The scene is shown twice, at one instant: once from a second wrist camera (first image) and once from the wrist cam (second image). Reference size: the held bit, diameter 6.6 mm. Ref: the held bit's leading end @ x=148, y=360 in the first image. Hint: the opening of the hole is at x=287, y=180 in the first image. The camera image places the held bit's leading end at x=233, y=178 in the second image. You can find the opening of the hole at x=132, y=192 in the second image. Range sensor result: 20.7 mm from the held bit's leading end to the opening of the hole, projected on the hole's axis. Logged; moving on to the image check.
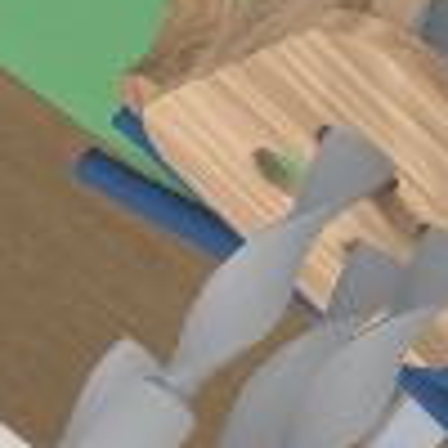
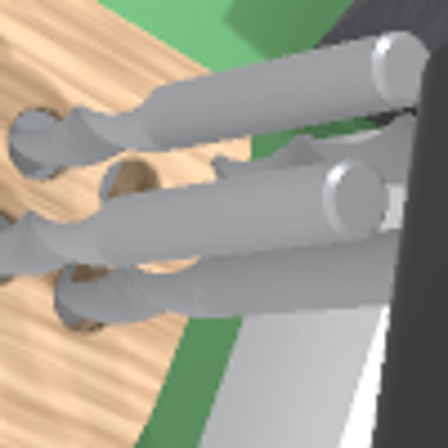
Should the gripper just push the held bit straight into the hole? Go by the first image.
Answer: Yes. It's lined up and straight, so guide it straight in.
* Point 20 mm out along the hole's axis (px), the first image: x=149, y=353
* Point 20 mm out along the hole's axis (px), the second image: x=232, y=176
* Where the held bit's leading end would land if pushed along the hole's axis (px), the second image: x=129, y=194
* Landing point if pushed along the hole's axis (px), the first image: x=291, y=181
